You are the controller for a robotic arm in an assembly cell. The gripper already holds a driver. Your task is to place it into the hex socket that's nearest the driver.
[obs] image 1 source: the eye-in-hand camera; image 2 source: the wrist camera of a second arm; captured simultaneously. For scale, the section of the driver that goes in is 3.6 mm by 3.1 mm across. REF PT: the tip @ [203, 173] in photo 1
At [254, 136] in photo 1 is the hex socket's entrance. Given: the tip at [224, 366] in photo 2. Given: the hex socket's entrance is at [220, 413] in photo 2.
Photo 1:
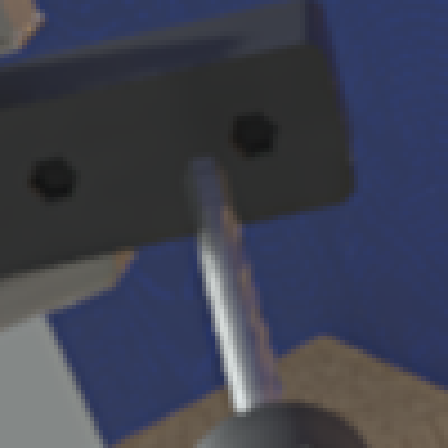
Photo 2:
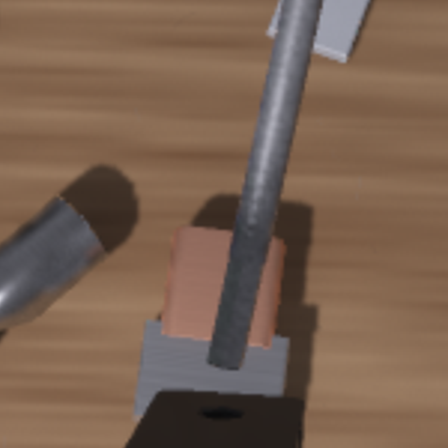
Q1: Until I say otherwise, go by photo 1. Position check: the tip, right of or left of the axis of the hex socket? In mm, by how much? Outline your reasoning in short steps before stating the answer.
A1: Tip at [203, 173], hex socket at [254, 136]
Gap along the axis ≈ 5.7 mm
Pushed straight in, it lands at [206, 153]
Its miss has a component of 46.4 px left
Scale that way ≈ 11.58 px/mm
Offset = 46.4 / 11.58 = 4.0 mm
=> 4.0 mm left
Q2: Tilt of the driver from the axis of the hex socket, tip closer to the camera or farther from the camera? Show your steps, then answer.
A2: If it were straight, the driver would be seen about 18° from end-on
It's seen about 26° from end-on
Its tail end leans 26 - 18 = 8° farther from the camera, so its tip points closer to the camera
=> closer
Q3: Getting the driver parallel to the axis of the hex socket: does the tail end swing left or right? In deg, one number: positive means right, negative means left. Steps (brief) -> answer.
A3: Tip at [203, 173]
30 mm back along its center line: [246, 346]
If it were straight, that would be at [189, 298]
The difference has a component of 60.9 px right
At about 13.53 px/mm, that's 60.9 / 13.53 = 4.5 mm
Its tail end leans asin(4.5 / 30) = 9° that way, so its tip points left
=> -9
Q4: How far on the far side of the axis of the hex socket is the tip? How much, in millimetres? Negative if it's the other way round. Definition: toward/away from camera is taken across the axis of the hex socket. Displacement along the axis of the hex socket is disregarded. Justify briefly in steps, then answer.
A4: Photo 1: tip at [203, 173], hex socket at [254, 136]
Photo 2: tip at [224, 366], hex socket at [220, 413]
Let g be the gap along the axis, d the offset away from photo 1's camera, and s the offset to the right in photo 1
s ≈ -4.0 mm
In photo 1 it looks 3.5 mm out along the axis: 0.29 g + 0.96 d + 0.03 s = 3.5
In photo 2 it looks 4.3 mm out along the axis: 0.96 g - 0.11 d + 0.25 s = 4.3
Solving: g = 5.8 mm, d = 2.0 mm
=> +2.0
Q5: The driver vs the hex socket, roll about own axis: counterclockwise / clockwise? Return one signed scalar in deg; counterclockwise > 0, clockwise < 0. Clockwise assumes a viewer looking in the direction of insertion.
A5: -5
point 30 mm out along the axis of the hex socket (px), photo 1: [247, 251]
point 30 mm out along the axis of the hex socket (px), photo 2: [232, 95]
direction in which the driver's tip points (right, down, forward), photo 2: [-0.20, 0.97, 0.16]
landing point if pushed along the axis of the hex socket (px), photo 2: [221, 426]
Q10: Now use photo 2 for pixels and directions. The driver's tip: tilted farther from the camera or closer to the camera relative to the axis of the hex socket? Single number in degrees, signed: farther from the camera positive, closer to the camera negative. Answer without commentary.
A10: -5
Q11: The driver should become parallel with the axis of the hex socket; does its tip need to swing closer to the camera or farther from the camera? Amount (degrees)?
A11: 5° farther
